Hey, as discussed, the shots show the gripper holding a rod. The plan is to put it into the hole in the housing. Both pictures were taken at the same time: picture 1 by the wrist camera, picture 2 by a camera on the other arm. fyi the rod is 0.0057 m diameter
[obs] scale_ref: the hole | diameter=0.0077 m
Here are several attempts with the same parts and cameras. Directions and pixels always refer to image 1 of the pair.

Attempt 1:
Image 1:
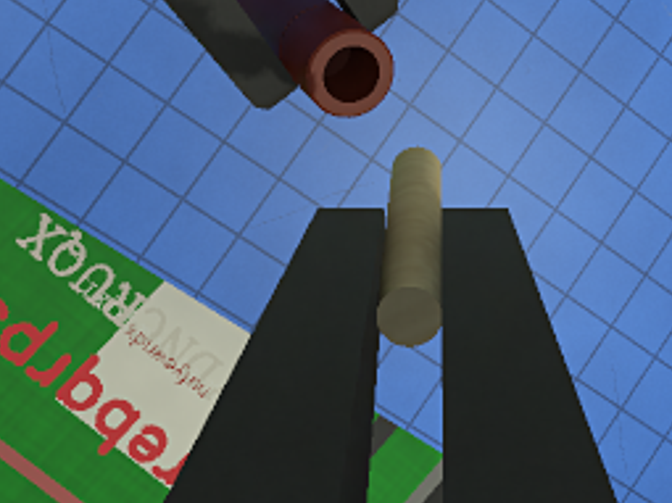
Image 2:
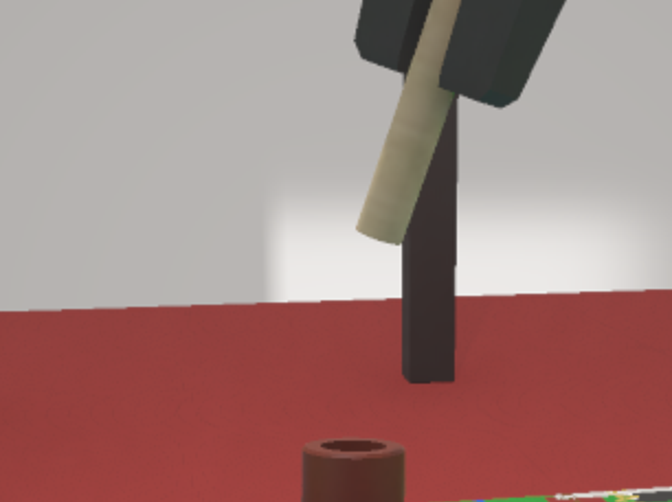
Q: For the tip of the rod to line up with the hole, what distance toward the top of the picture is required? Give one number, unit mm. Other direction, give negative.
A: 5
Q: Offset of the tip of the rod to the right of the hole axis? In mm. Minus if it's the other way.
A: 0
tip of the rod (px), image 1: (416, 170)

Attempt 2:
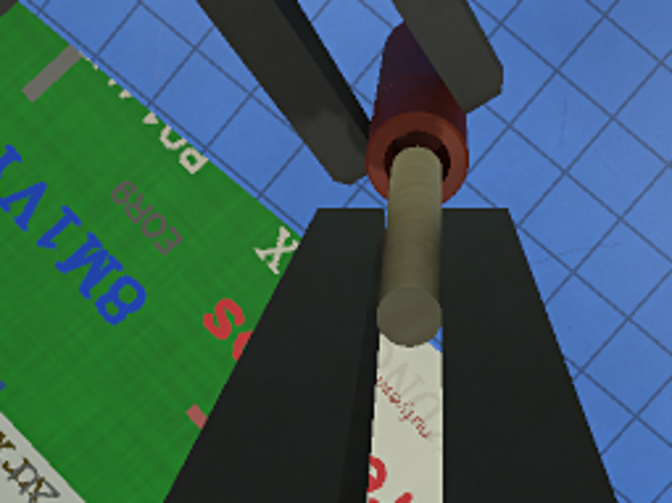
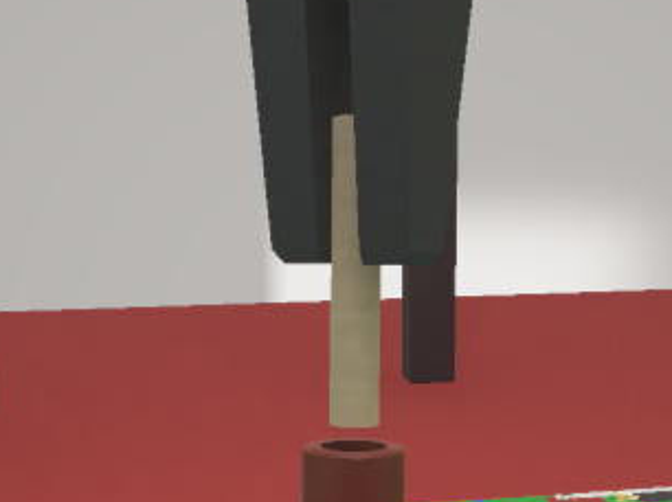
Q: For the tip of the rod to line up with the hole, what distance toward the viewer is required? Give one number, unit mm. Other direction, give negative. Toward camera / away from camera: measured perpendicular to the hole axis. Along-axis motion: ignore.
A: 0
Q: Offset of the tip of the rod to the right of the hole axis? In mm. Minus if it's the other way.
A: 0
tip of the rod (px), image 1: (416, 170)

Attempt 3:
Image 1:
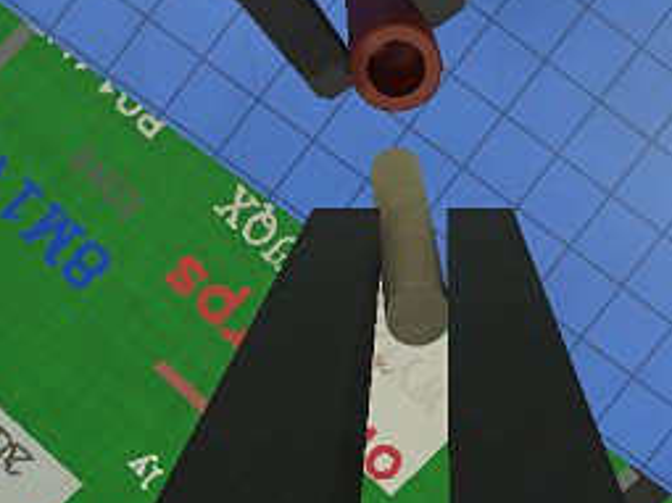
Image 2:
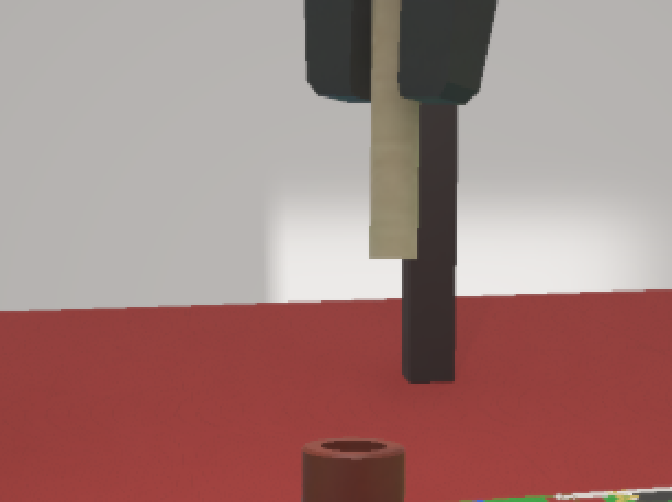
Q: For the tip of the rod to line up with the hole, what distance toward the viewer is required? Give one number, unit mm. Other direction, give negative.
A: 5
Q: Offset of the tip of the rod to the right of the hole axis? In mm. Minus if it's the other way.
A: -2
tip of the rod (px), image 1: (396, 171)

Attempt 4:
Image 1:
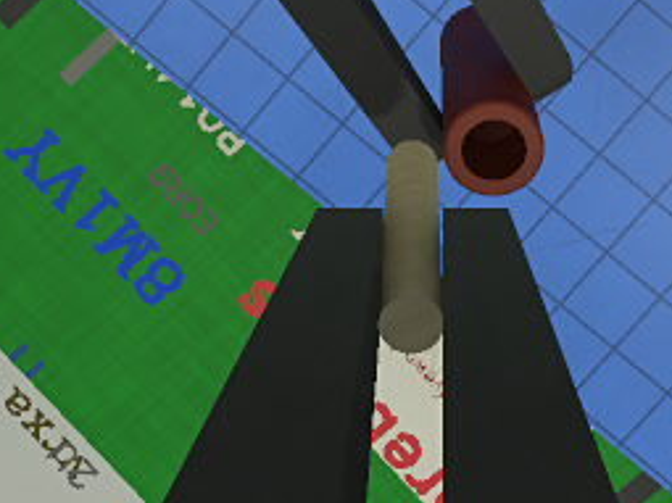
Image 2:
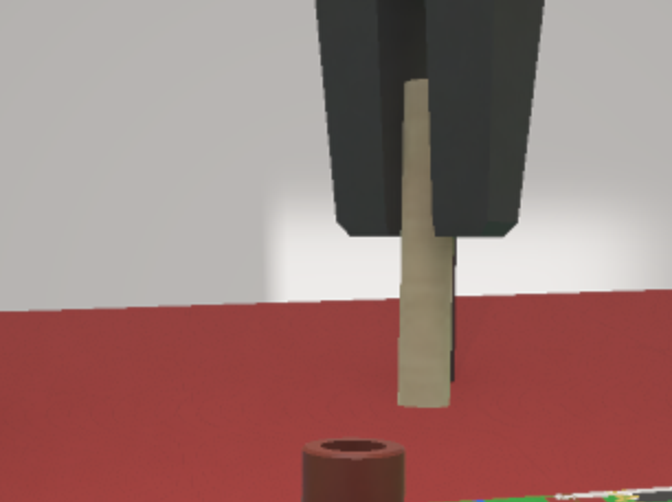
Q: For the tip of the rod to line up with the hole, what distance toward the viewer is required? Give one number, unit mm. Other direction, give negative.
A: -1
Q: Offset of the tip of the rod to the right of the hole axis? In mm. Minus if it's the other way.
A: -9
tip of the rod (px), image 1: (412, 163)

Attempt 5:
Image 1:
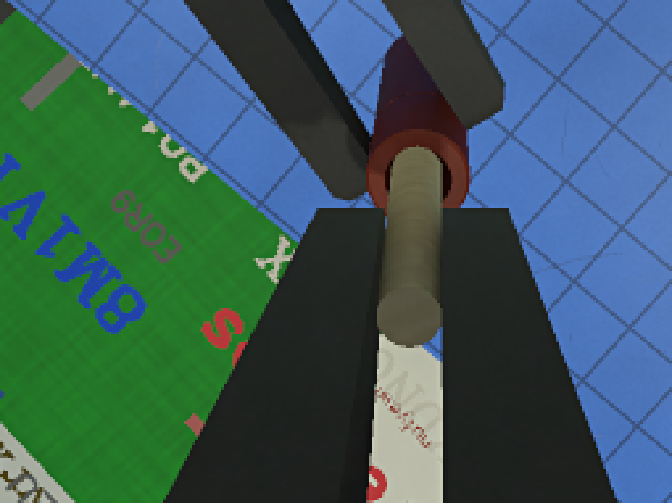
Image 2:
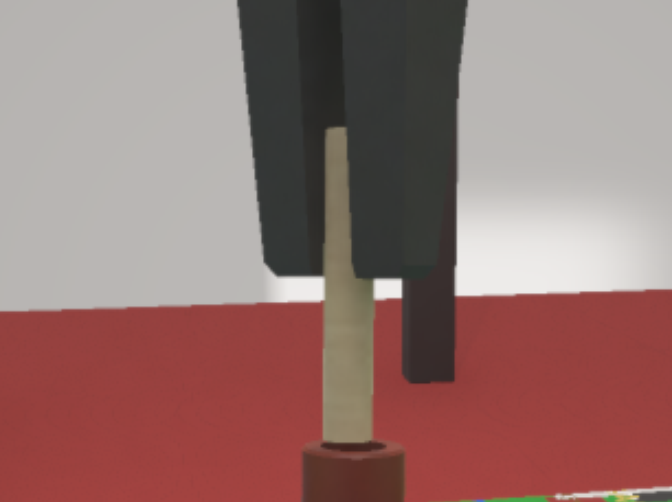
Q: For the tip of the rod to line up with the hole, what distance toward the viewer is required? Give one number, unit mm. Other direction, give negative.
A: -2
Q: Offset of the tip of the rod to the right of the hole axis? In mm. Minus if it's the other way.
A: 0
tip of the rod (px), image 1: (416, 170)

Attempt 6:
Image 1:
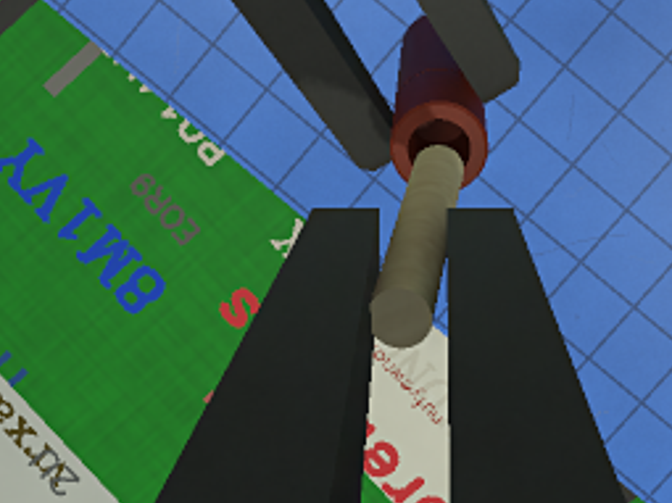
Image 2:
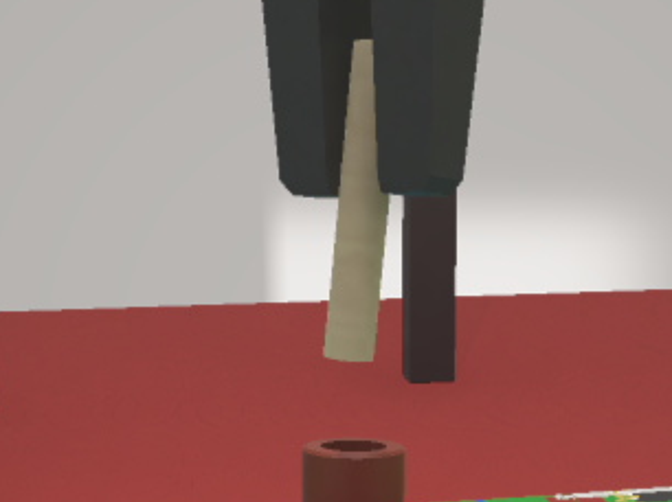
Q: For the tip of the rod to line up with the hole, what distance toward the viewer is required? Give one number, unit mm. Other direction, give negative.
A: -1
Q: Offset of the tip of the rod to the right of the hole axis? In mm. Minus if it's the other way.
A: 0
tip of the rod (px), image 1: (438, 168)
